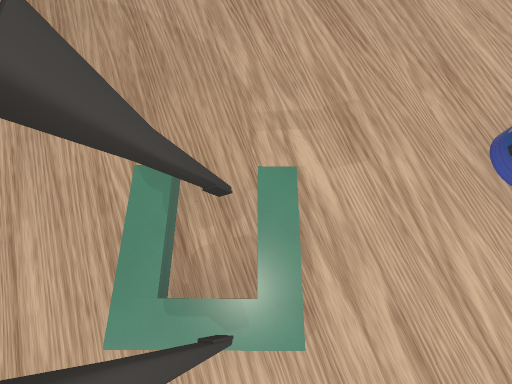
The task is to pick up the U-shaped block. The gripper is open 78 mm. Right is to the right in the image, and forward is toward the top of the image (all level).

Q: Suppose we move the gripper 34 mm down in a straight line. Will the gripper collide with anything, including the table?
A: Yes.
